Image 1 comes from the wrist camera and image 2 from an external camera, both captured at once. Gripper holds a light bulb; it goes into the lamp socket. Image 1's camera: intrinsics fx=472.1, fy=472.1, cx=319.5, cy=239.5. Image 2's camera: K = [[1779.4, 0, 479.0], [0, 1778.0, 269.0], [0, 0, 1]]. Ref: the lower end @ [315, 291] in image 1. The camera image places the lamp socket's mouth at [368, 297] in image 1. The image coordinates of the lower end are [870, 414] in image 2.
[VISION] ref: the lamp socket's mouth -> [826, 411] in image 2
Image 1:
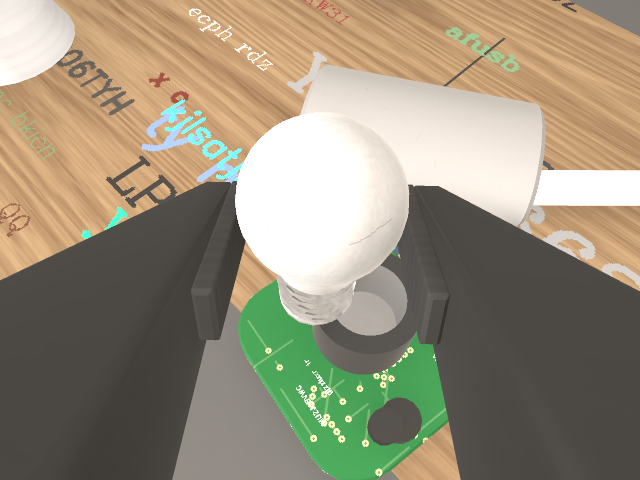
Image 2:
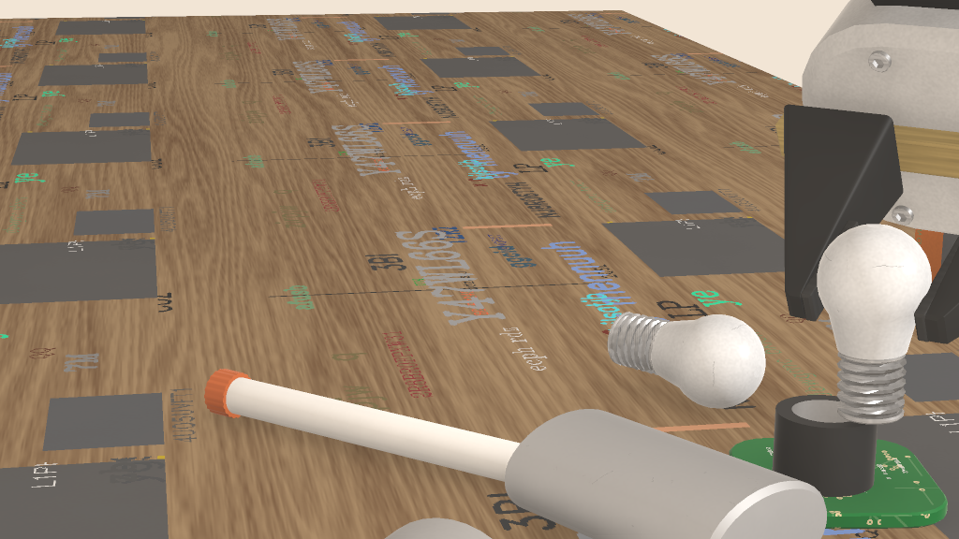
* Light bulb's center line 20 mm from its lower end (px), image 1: [319, 235]
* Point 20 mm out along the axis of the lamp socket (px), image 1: [381, 247]
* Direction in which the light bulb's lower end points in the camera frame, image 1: [-0.04, 0.51, 0.86]
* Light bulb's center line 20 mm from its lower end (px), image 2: [872, 321]
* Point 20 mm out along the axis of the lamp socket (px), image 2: [832, 319]
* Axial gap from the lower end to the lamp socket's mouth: 2 mm
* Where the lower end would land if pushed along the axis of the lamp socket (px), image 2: [870, 421]
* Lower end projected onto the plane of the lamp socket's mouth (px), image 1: [315, 294]

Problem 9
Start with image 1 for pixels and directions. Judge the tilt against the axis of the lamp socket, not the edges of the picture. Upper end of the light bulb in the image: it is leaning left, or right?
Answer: right

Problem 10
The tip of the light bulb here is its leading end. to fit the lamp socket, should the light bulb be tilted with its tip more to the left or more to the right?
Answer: right

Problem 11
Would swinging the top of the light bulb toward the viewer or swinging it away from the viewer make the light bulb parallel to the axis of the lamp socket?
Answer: Toward

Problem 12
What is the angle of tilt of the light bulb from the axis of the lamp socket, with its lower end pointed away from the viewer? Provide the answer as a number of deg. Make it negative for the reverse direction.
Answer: -2

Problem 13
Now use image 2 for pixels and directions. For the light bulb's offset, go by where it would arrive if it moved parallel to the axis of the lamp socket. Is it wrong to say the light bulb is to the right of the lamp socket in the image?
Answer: No

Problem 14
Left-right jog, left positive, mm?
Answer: 9 mm
